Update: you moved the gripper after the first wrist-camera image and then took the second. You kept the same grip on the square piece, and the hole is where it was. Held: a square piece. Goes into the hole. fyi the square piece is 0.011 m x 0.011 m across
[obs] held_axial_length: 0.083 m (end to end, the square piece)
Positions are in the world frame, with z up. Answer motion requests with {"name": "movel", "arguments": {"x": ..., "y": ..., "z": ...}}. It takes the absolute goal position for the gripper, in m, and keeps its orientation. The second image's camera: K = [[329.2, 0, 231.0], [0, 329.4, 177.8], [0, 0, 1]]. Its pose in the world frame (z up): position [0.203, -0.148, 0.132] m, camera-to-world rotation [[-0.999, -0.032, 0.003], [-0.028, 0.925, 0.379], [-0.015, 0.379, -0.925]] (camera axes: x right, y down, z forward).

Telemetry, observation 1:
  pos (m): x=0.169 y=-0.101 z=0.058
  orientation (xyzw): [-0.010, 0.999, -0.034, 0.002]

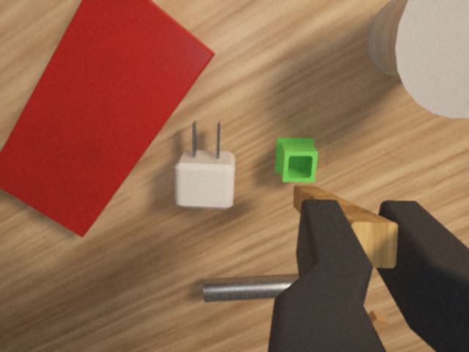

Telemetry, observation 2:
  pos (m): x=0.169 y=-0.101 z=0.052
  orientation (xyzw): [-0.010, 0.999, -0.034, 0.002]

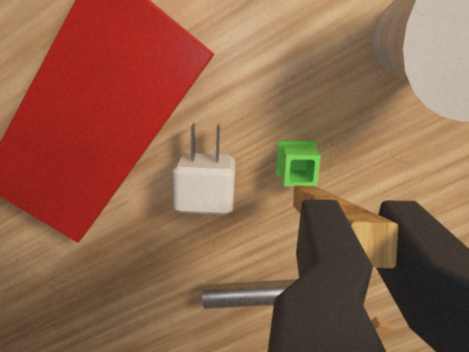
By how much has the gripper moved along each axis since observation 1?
x=0.000 y=0.000 z=-0.006
